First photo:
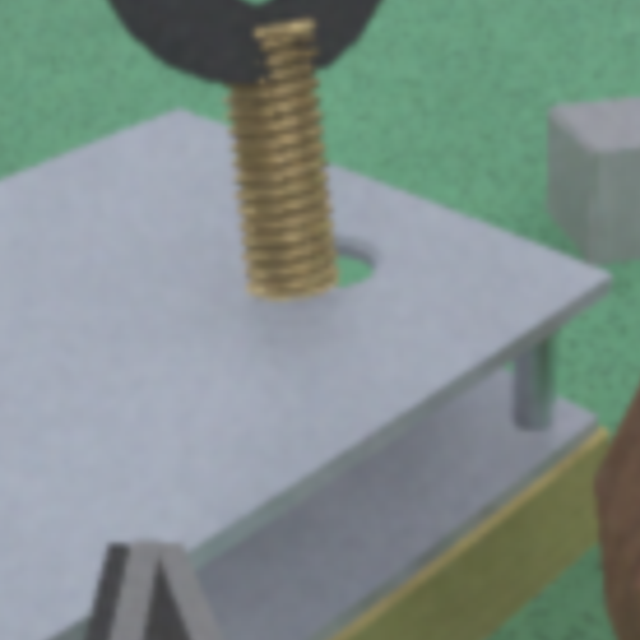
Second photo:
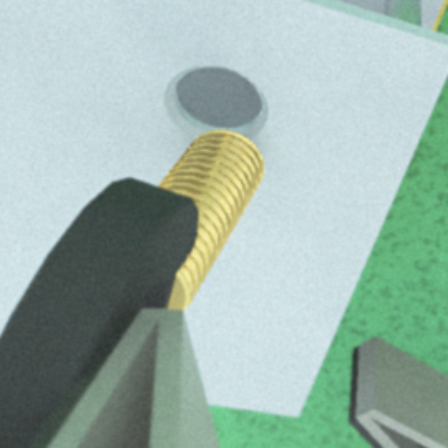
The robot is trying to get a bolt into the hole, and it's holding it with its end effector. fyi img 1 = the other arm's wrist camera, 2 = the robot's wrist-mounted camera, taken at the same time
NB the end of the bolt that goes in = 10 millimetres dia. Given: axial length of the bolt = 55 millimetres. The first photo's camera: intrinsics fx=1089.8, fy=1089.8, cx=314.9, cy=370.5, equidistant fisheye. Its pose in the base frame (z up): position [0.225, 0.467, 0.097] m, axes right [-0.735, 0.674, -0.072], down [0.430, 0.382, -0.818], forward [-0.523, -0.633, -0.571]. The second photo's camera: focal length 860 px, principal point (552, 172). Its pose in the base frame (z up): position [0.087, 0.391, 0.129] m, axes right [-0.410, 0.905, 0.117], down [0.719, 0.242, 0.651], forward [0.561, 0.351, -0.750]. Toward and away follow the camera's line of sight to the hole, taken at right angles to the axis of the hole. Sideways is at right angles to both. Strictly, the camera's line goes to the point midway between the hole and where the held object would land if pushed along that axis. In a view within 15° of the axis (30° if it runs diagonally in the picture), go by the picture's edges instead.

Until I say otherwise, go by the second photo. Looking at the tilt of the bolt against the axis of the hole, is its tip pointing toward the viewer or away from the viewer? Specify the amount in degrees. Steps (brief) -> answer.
Tip at (227, 161)
20 mm back along its center line: (166, 250)
If it were straight, that would be at (197, 277)
The difference has a component of 16.5 px toward the viewer
At about 6.24 px/mm, that's 16.5 / 6.24 = 2.6 mm
Its tail end leans asin(2.6 / 20) = 7° that way, so its tip points away from the viewer
Answer: 7° away
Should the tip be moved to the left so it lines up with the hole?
yes
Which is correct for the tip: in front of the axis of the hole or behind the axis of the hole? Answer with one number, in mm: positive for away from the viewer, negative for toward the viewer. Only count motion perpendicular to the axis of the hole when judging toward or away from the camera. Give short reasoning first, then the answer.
The second photo: tip at (227, 161), hole at (217, 106)
The first photo: tip at (293, 286), hole at (327, 261)
Let g be the gap along the axis, d the offset away from the second photo's camera, and s the offset to the right in the second photo
s ≈ 2.9 mm
In the second photo it looks 6.4 mm out along the axis: 0.62 g + 0.79 d - 0.02 s = 6.4
In the first photo it looks -2.3 mm out along the axis: 0.87 g - 0.31 d - 0.37 s = -2.3
Solving: g = 1.2 mm, d = 7.3 mm
Answer: 7.3
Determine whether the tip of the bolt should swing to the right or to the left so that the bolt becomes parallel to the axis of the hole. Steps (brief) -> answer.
Tip at (227, 161)
20 mm back along its center line: (166, 250)
If it were straight, that would be at (197, 277)
The difference has a component of 36.9 px to the left
At about 9.84 px/mm, that's 36.9 / 9.84 = 3.8 mm
Its tail end leans asin(3.8 / 20) = 11° that way, so its tip points to the right
Answer: left
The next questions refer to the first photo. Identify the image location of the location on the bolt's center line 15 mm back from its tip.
(277, 143)
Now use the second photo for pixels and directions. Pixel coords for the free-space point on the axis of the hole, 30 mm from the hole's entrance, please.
(162, 289)
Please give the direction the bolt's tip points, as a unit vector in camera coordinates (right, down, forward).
[0.00, -0.49, 0.87]
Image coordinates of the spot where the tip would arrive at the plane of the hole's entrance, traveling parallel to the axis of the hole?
(229, 155)
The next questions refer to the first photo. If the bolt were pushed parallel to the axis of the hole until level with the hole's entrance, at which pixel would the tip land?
(294, 296)
